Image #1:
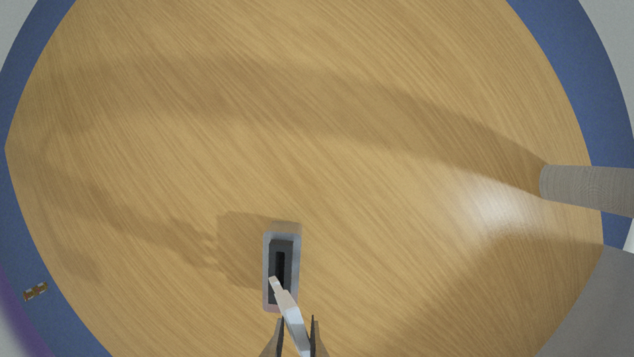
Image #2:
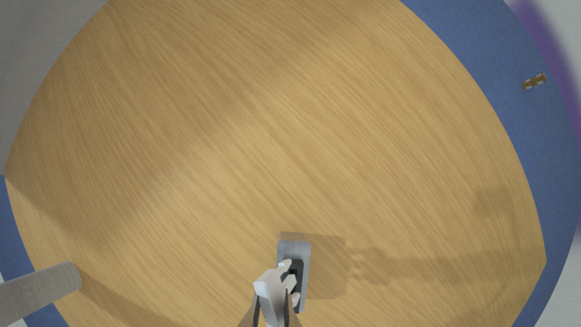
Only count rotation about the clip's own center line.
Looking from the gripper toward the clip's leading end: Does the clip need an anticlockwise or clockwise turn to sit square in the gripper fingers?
Clockwise
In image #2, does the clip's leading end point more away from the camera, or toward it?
Away
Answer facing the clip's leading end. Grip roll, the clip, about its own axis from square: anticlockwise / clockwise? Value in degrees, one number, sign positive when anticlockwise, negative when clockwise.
-18
